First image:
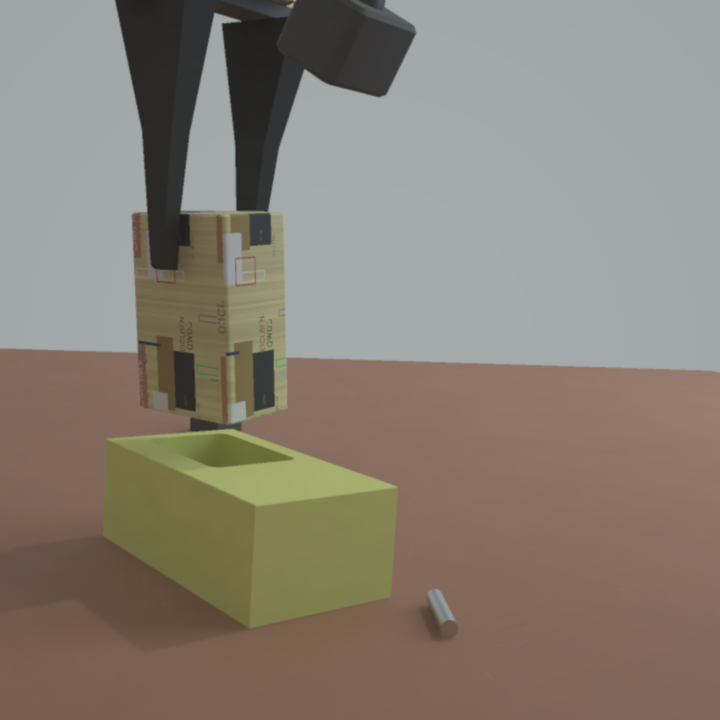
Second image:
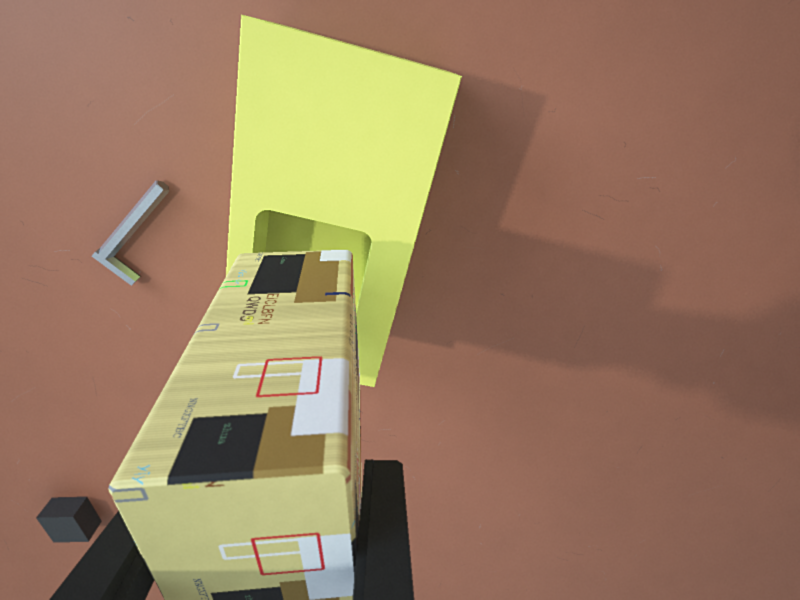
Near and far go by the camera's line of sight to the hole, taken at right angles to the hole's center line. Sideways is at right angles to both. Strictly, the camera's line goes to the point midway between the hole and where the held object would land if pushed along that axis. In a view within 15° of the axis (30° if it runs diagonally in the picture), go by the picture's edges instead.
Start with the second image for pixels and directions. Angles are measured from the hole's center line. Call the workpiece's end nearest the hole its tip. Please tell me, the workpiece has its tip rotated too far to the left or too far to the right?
Too far to the left.
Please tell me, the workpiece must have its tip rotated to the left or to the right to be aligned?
To the right.
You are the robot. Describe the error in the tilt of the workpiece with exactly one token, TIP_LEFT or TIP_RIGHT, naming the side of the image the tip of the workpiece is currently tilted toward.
TIP_LEFT
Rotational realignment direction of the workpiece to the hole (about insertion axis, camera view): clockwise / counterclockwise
clockwise
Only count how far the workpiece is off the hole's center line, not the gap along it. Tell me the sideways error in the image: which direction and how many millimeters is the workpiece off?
Right, 3 mm
